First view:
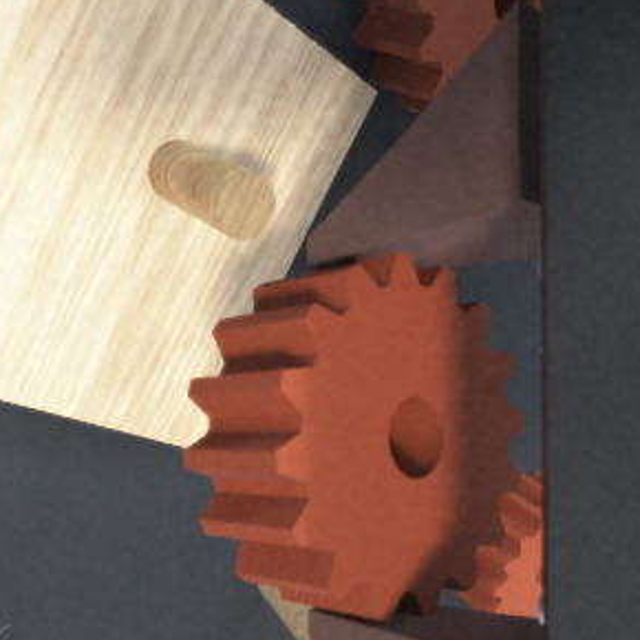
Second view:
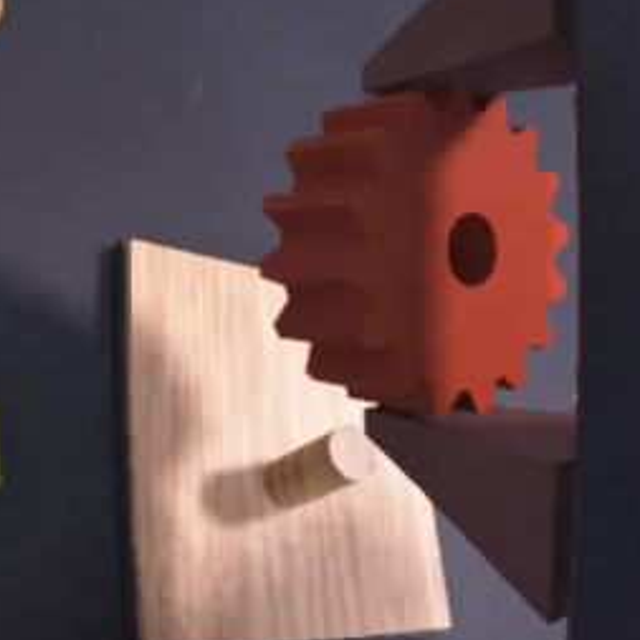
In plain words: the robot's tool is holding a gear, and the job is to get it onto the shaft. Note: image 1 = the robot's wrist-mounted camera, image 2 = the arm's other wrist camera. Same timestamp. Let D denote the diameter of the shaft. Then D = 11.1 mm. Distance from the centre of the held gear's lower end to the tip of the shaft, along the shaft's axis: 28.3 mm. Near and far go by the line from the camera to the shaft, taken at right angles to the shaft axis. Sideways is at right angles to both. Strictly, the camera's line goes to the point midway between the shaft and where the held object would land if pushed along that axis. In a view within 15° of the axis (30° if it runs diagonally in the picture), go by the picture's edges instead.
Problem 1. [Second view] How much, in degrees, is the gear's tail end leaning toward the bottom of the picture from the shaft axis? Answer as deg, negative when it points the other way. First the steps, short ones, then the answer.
Leading end at (383, 250)
10 mm back along its center line: (426, 250)
If it were straight, that would be at (422, 222)
The difference has a component of 26.3 px toward the bottom of the picture
At about 6.24 px/mm, that's 26.3 / 6.24 = 4.2 mm
Its tail end leans asin(4.2 / 10) = 25° that way, so its leading end points toward the top of the picture
Final answer: 25
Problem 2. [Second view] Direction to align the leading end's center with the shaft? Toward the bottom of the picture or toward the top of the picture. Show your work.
Leading end at (383, 250), shaft at (354, 452)
Gap along the axis ≈ 28.3 mm
Pushed straight on, it lands at (291, 317)
Its miss has a component of 148.4 px toward the top of the picture
Scale that way ≈ 5.31 px/mm
Offset = 148.4 / 5.31 = 27.9 mm
Final answer: Down
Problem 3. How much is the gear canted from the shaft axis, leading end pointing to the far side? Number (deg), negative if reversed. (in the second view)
10
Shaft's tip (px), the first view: (247, 207)
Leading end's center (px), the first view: (320, 438)
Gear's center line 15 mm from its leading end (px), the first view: (391, 437)
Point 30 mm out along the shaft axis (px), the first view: (361, 266)
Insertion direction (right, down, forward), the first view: [-0.60, -0.45, 0.67]
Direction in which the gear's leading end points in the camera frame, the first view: [-0.68, 0.00, 0.73]
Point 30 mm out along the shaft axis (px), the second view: (464, 398)
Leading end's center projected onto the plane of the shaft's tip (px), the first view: (226, 366)
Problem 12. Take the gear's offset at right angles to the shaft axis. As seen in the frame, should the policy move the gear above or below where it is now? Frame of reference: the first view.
Above
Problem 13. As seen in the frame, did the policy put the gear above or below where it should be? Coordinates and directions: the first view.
Below
